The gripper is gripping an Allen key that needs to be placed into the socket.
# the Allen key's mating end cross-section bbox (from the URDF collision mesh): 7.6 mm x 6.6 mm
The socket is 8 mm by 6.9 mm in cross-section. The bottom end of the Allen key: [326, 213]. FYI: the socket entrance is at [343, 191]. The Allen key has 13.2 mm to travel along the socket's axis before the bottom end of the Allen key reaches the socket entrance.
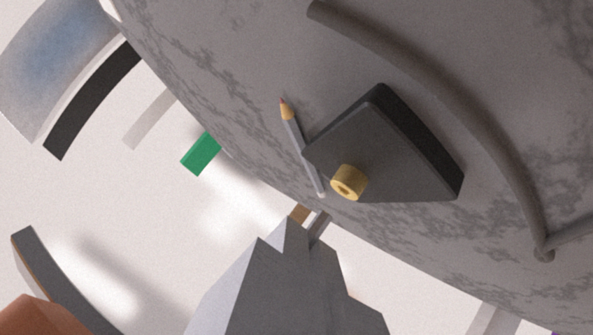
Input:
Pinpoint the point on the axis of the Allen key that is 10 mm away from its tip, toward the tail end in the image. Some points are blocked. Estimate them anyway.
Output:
[314, 231]
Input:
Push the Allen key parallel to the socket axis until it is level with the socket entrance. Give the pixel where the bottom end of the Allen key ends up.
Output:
[341, 191]
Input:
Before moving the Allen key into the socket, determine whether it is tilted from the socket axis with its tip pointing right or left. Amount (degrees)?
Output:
0°
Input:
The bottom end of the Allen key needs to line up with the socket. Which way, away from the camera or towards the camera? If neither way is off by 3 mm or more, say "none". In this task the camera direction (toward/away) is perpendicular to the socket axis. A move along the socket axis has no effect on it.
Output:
none
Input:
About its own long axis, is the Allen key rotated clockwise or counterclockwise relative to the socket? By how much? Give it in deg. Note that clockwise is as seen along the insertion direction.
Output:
Can't tell exactly from this view: probably between 9° clockwise and 20° counterclockwise. A closer look or another angle would help.
